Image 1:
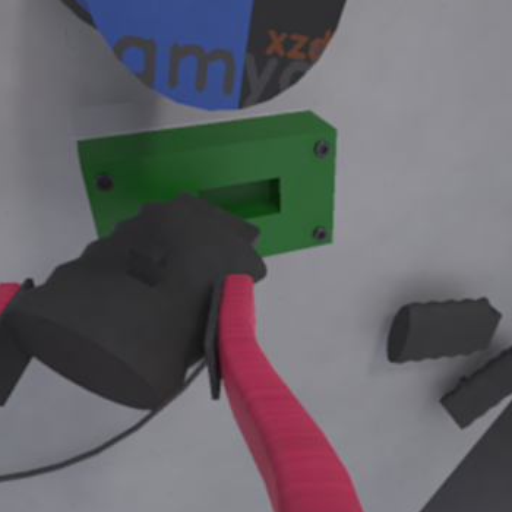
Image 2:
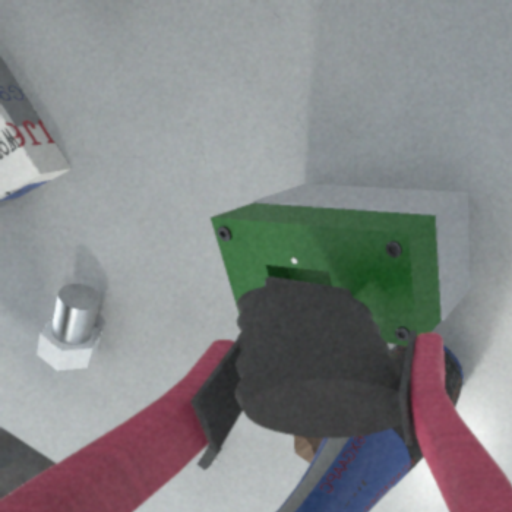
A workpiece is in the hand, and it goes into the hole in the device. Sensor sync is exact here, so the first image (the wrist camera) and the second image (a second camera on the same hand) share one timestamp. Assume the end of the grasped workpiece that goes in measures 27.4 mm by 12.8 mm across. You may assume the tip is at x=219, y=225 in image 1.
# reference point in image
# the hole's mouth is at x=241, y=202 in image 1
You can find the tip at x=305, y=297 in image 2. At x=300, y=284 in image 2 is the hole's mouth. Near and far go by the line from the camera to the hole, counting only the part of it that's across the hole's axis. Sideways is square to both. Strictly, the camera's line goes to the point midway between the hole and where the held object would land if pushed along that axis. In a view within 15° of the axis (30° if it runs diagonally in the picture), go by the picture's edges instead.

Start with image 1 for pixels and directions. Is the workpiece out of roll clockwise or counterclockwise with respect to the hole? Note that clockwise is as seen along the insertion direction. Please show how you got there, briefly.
Across its tip, its midline runs from x=185, y=208 to x=254, y=242
Matched to the hole, that would run from x=184, y=219 to x=256, y=230
So it's rolled about 20° clockwise
Answer: clockwise
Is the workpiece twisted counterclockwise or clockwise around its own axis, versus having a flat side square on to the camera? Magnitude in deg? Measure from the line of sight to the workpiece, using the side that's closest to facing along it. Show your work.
Across its tip, its midline runs from x=185, y=208 to x=254, y=242
Square to the camera, that would run from x=191, y=195 to x=247, y=253
So it's rolled about 24° counterclockwise
Answer: counterclockwise, 24°
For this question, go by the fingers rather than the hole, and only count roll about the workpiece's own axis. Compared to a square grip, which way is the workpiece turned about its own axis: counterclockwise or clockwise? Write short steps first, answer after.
Across its tip, its midline runs from x=185, y=208 to x=254, y=242
Square in the fingers, that would run from x=184, y=220 to x=256, y=230
So it's rolled about 20° clockwise
Answer: clockwise
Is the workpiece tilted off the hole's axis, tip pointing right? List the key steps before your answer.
Tip at x=219, y=225
50 mm back along its center line: x=126, y=315
If it were straight, that would be at x=272, y=317
The difference has a component of 137.7 px left
At about 4.22 px/mm, that's 137.7 / 4.22 = 32.6 mm
Its rear end leans asin(32.6 / 50) = 41° that way, so its tip points right
Answer: yes
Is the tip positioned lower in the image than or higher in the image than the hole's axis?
lower
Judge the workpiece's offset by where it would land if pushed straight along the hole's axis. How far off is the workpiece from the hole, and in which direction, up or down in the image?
1.1 mm down
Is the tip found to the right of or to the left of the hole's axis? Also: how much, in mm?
left, 10.4 mm
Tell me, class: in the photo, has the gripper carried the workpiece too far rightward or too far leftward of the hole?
It has carried it too far leftward.
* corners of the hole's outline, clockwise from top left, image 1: x=197, y=190, x=280, y=177, x=280, y=213, x=202, y=227
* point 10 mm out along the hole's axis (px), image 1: x=250, y=215
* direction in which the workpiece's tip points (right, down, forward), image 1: [0.35, -0.53, 0.77]
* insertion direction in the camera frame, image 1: [-0.34, -0.54, 0.77]
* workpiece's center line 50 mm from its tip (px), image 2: x=325, y=371
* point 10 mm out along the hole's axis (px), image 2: x=283, y=295
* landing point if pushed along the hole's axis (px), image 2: x=323, y=285
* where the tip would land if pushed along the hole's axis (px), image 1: x=210, y=210
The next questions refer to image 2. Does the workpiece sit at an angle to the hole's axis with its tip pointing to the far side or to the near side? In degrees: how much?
far side, 36°
